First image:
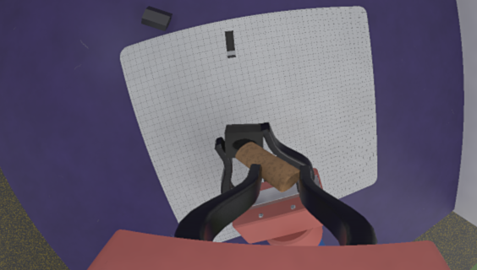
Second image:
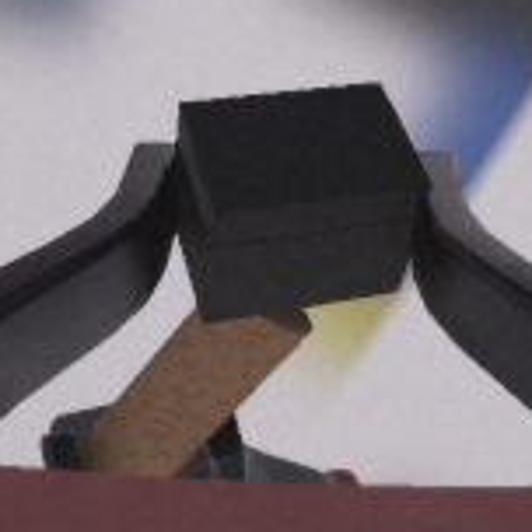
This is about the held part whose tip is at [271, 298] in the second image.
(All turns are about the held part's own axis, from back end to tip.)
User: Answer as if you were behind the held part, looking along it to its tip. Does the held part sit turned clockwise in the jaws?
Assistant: no
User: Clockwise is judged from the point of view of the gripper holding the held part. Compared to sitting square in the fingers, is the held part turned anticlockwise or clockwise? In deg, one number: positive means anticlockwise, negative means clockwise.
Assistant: 27
